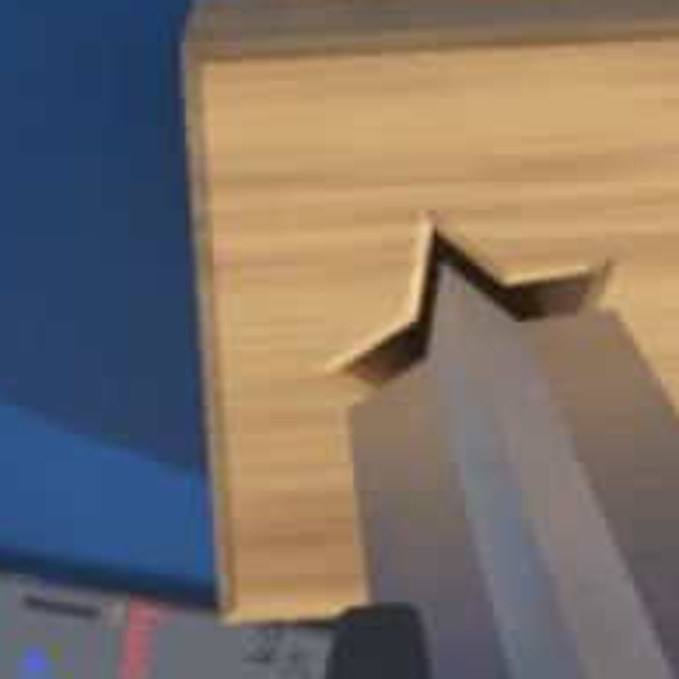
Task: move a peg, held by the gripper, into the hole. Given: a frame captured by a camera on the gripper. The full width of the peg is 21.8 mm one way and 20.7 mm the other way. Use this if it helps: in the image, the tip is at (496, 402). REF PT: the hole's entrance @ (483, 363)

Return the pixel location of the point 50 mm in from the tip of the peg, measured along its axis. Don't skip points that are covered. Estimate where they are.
(554, 567)
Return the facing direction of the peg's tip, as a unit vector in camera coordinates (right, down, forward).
[-0.07, -0.27, 0.96]
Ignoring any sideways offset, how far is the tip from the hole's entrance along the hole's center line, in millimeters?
Hard to tell from nearly end-on: roughly 6 to 32 mm. A look from the side would help.
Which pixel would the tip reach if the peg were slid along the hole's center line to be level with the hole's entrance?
(483, 364)
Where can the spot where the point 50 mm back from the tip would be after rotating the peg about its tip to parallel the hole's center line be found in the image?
(551, 567)
